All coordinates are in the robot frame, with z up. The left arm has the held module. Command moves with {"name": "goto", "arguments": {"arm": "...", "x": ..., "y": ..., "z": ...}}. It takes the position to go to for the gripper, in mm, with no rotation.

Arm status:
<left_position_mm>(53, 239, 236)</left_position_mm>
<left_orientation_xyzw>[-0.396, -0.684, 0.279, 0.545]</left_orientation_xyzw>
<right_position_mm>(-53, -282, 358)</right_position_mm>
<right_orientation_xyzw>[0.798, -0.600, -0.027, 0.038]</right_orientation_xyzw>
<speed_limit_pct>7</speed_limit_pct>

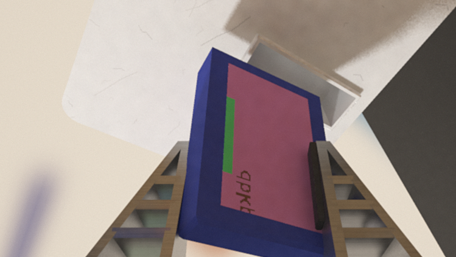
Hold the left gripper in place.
{"name": "goto", "arguments": {"arm": "left", "x": 53, "y": 239, "z": 236}}
